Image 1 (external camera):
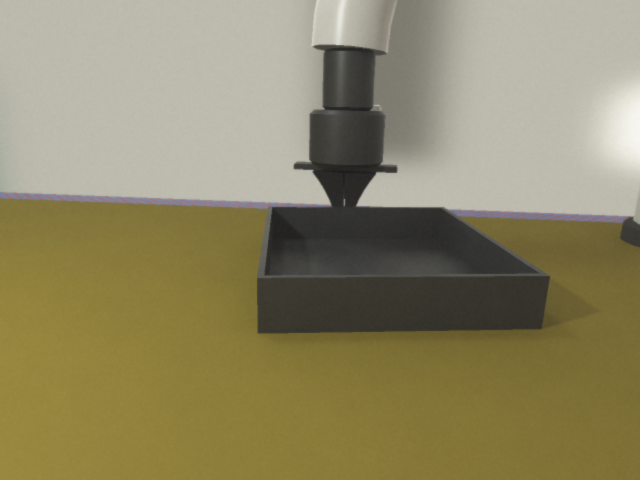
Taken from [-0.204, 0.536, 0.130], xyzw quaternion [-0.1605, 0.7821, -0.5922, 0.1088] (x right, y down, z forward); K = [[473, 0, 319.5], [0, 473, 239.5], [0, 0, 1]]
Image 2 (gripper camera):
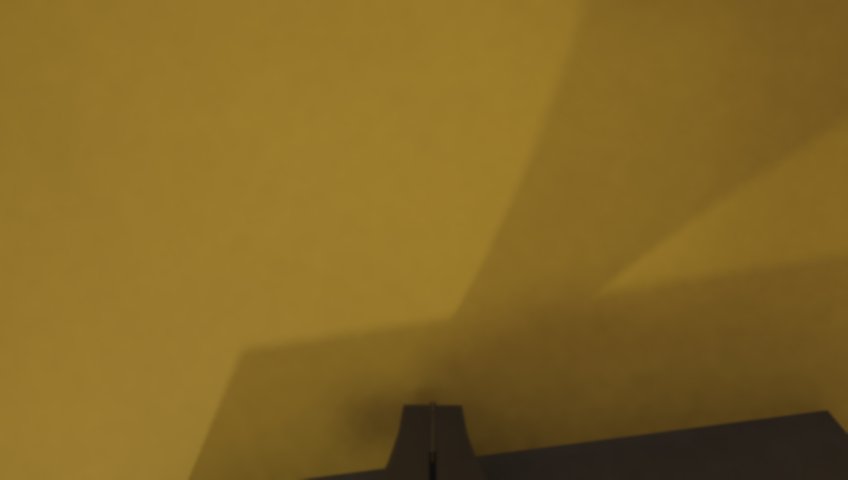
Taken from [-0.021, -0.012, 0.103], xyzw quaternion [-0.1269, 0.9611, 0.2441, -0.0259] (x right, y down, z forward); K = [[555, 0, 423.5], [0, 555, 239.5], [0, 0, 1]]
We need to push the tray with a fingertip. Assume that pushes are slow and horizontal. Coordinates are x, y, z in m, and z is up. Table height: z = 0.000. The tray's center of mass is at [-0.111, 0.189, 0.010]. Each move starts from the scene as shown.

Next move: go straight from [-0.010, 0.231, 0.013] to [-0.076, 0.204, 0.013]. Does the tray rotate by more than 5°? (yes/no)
no

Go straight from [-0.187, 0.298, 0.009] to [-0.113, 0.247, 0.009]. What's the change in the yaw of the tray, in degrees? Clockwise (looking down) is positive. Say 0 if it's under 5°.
15

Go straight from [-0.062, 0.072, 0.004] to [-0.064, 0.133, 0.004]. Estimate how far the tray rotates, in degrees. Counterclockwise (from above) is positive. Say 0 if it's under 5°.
6

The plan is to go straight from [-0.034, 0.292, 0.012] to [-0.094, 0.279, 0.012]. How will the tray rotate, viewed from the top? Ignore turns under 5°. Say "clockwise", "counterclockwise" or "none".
counterclockwise

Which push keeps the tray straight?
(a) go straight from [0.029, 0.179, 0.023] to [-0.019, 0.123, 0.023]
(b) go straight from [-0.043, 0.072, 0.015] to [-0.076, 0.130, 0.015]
(b)

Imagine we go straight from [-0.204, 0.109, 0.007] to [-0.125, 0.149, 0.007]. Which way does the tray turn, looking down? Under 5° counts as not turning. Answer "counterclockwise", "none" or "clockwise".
counterclockwise

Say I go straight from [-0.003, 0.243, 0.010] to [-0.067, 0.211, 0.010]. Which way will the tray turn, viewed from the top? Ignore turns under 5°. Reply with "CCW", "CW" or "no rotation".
no rotation

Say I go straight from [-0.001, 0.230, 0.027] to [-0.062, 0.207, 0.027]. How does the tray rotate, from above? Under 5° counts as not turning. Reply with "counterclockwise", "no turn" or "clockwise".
no turn

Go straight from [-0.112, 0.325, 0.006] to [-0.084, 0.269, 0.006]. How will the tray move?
It slides, and turns clockwise by about 15° (seen from above).

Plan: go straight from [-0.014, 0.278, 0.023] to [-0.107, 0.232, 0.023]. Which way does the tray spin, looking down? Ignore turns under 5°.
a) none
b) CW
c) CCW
c

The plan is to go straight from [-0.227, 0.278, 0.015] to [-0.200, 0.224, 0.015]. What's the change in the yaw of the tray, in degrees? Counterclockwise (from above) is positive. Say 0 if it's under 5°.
8

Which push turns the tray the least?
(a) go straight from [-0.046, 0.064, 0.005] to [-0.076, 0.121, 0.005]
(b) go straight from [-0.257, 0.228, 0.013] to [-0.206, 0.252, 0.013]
(a)
